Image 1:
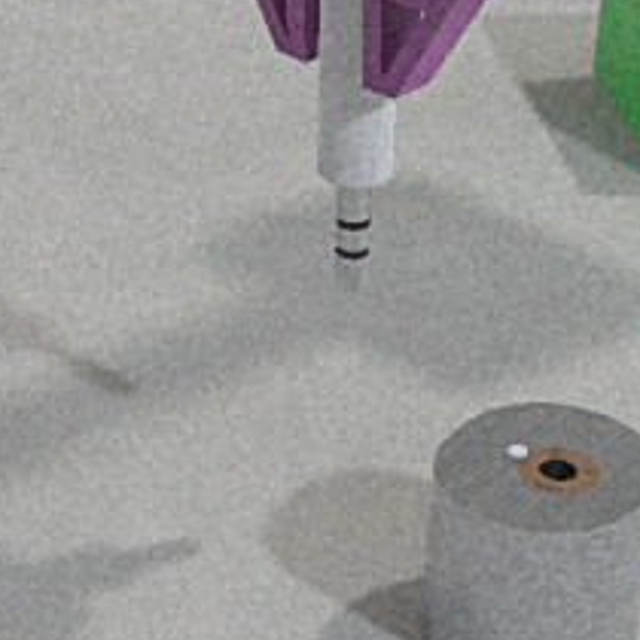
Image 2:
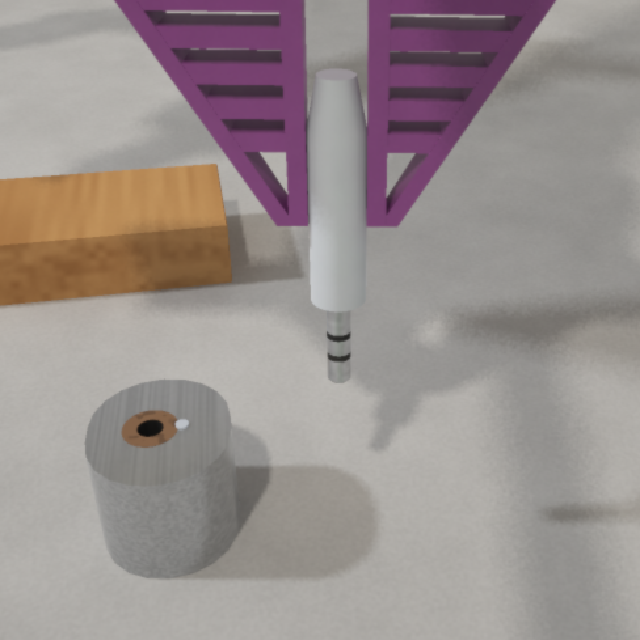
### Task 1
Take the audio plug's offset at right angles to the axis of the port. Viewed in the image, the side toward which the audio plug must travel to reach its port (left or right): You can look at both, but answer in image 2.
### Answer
Left

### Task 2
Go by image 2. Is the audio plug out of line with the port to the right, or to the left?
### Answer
right

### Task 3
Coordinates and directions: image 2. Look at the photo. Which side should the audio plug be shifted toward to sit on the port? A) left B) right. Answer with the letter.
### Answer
A

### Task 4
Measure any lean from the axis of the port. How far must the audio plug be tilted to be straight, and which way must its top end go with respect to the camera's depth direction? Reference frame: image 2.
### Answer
3 degrees, top end toward the camera

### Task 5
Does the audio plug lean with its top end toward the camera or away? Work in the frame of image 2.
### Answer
away
